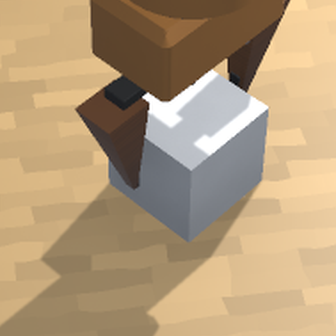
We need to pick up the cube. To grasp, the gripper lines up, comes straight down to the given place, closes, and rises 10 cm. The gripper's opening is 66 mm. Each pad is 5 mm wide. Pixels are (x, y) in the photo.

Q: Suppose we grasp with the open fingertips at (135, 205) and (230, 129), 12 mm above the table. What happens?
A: It's held firmly, and lifts cleanly.
